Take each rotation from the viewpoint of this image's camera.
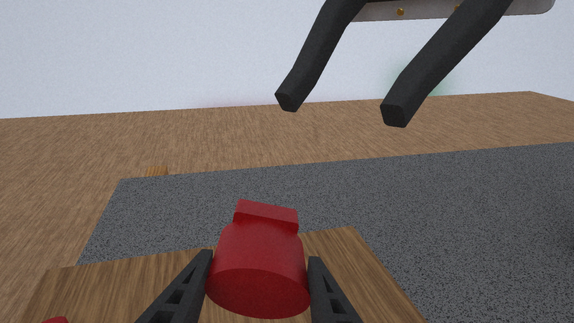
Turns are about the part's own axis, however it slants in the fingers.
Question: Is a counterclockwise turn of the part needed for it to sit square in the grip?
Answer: yes
